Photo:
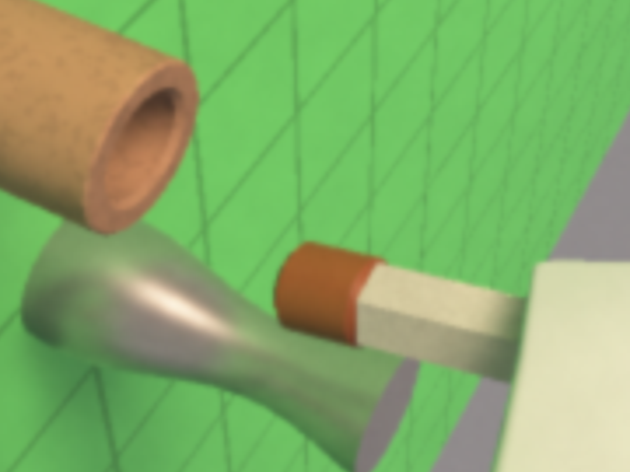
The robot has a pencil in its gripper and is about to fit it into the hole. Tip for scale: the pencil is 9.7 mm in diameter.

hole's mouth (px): (146, 148)
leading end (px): (293, 283)
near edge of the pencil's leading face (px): (276, 278)
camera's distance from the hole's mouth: 16.8 cm
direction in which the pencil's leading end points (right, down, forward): [-0.93, -0.14, 0.35]
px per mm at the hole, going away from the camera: 3.9
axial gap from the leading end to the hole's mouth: 22 mm
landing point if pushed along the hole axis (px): (120, 207)
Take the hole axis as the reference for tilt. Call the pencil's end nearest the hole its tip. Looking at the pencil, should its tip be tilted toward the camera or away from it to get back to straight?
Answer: toward
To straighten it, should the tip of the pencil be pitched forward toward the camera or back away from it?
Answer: The tip should be pitched forward toward the camera.
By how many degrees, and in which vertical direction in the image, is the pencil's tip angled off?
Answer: 9° down
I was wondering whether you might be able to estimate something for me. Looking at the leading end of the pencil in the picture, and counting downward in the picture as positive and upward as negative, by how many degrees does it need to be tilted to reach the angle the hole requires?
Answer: -9°
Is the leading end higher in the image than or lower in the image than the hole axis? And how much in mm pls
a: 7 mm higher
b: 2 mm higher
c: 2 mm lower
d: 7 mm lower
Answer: d
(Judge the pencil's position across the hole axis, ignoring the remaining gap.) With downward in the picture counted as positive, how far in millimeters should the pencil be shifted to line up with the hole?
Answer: -7 mm
